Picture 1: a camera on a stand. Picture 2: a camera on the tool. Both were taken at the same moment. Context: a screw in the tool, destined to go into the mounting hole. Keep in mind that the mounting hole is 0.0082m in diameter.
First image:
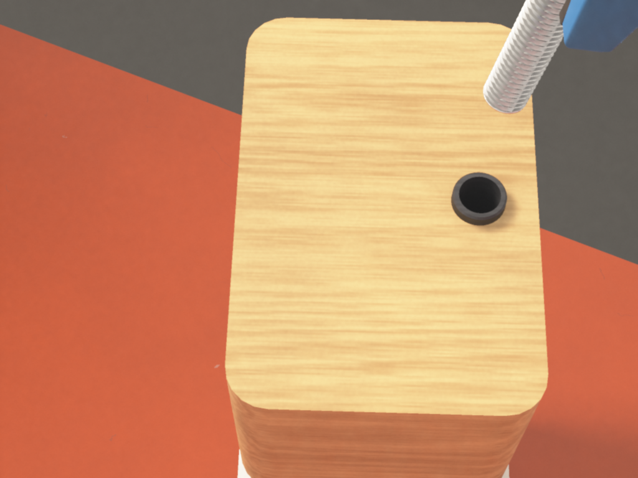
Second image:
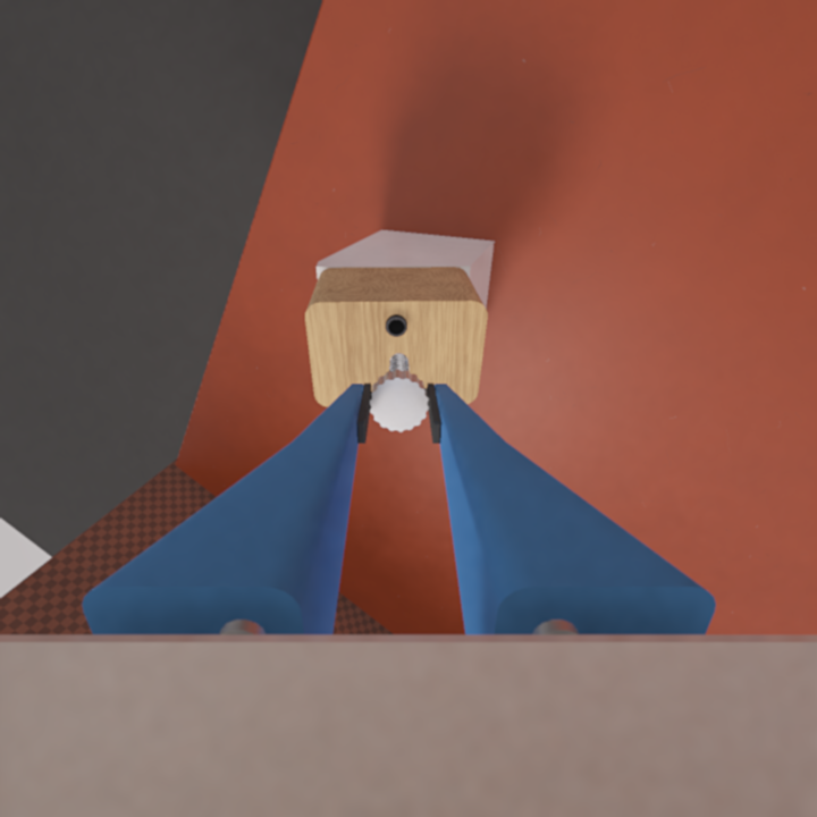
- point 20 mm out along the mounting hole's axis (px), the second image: (397, 345)
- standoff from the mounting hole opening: 34.8 mm
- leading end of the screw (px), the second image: (399, 361)
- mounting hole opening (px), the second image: (396, 327)
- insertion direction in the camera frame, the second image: [-0.04, -0.55, 0.83]
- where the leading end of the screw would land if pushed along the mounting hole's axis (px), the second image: (396, 327)
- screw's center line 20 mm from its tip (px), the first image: (543, 22)
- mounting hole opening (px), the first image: (480, 194)
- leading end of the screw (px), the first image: (504, 95)
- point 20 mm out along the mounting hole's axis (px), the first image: (493, 141)
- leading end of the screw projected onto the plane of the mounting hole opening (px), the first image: (479, 194)
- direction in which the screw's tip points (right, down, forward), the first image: [-0.17, 0.47, 0.87]
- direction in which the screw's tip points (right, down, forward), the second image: [0.00, -0.41, 0.91]

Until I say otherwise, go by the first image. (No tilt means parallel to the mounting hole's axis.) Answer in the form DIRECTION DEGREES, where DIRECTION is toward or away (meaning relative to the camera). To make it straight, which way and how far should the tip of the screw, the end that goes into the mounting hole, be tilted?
away 4

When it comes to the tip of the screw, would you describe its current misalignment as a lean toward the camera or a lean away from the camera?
Toward

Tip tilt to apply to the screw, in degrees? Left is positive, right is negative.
-9°

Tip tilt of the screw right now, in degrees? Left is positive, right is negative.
+9°
